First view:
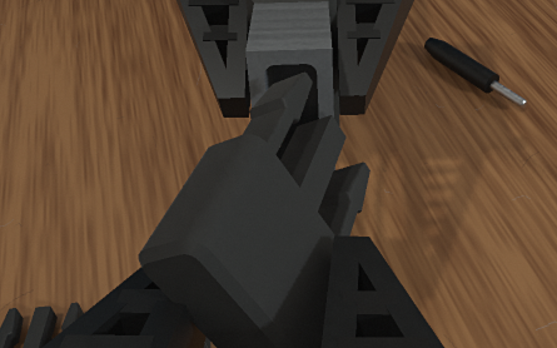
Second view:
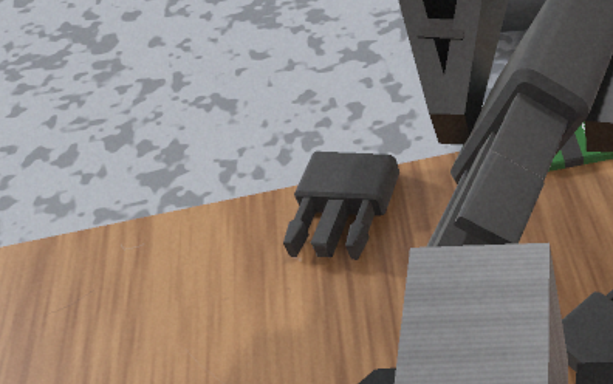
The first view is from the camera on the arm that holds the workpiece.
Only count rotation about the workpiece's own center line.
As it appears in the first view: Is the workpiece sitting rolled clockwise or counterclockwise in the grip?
counterclockwise
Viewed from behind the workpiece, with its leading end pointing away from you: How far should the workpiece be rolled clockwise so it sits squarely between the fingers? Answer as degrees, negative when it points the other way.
29
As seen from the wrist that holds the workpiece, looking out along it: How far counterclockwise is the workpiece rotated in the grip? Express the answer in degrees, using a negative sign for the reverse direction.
29
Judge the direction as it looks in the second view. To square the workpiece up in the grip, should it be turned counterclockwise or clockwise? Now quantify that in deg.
counterclockwise, 29°
